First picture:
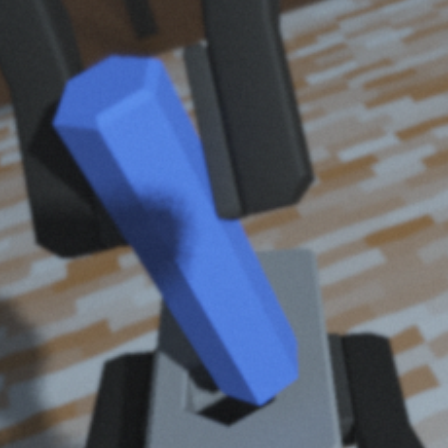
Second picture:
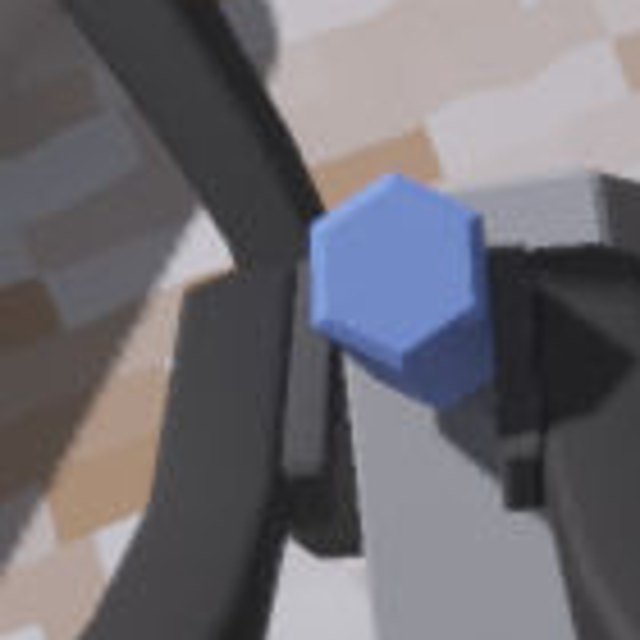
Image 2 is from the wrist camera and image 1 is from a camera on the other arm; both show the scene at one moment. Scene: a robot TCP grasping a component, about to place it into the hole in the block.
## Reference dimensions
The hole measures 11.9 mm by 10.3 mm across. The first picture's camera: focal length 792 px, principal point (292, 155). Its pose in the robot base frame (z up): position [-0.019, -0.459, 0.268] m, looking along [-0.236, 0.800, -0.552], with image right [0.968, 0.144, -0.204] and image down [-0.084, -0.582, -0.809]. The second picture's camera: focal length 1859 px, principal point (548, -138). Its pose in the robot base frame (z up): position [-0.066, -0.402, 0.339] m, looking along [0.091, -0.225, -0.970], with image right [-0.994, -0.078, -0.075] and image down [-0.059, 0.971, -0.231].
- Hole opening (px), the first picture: (228, 382)
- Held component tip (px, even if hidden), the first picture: (262, 369)
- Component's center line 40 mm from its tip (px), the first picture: (120, 114)
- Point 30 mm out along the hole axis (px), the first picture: (198, 181)
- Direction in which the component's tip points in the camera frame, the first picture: [0.29, 0.73, 0.62]
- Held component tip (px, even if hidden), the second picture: (437, 340)
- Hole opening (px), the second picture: (498, 334)
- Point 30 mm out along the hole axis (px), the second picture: (376, 352)
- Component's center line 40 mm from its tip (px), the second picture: (401, 275)
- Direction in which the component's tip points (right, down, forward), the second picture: [-0.01, 0.33, 0.94]
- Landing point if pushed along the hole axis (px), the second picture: (444, 339)
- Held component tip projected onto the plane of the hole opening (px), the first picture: (263, 380)

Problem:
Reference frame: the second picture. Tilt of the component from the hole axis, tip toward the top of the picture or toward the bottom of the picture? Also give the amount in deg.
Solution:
Down, 5 degrees

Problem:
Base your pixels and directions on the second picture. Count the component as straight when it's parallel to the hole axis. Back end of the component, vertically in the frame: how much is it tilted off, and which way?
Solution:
5°, up

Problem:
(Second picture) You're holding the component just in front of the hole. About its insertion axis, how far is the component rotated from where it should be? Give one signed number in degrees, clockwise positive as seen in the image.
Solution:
+3°

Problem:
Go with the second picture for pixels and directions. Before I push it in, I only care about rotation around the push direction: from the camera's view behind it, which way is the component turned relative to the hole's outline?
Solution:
Clockwise

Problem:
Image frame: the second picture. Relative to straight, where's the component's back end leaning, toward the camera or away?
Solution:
It's leaning toward the camera.

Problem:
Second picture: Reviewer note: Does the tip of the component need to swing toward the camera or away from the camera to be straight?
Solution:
The tip needs to swing 14° toward the camera.

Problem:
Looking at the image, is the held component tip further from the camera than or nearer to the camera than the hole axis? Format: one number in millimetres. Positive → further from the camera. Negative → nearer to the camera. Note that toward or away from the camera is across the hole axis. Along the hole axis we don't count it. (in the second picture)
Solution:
4.2
